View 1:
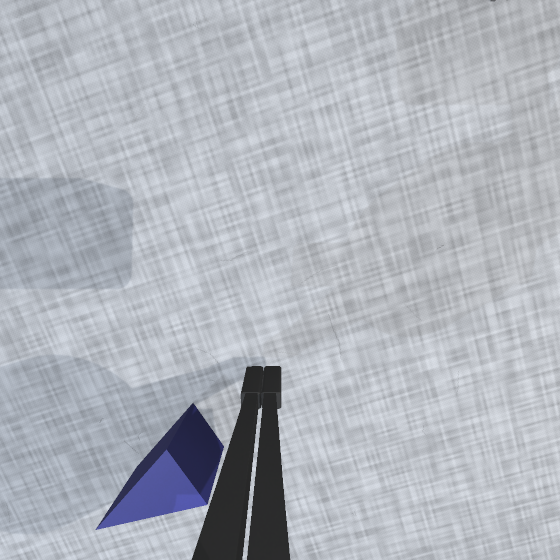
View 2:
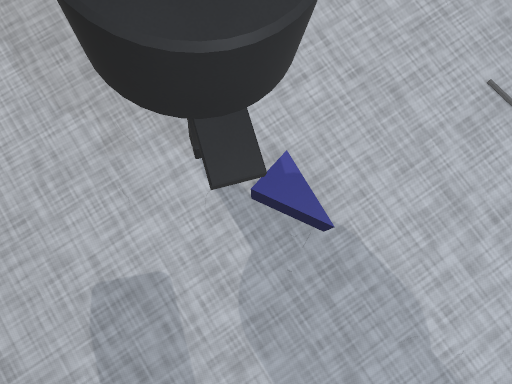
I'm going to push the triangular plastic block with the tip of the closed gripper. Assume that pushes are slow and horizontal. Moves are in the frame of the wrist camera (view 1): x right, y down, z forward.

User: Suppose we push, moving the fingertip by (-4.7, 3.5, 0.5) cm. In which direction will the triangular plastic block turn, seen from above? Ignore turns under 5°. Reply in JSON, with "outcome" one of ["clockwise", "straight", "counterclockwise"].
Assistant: {"outcome": "counterclockwise"}

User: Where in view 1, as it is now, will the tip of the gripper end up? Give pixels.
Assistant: (176, 436)

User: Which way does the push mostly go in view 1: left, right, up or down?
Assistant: left

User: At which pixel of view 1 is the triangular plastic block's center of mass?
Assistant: (171, 463)

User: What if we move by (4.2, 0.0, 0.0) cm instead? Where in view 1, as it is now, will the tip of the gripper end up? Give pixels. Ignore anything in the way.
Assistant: (345, 373)

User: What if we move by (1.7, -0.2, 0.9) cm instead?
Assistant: (295, 364)
